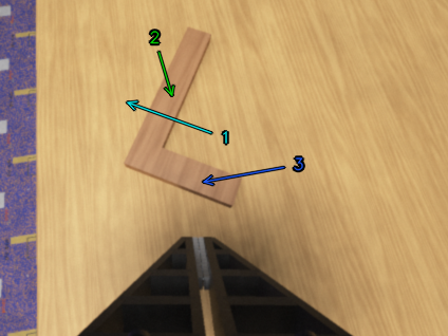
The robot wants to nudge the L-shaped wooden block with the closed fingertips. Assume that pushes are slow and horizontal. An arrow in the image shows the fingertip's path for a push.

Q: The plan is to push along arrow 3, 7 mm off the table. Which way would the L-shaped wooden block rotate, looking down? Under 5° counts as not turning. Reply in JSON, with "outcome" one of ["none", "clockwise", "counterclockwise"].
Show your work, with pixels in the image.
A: The push goes from (284, 167) to (204, 181).
In the image, it goes mostly left.
The center of mass is at (178, 120).
The push's line passes below the center of mass.
Pushing left, below the center of mass, turns it clockwise.
Answer: {"outcome": "clockwise"}
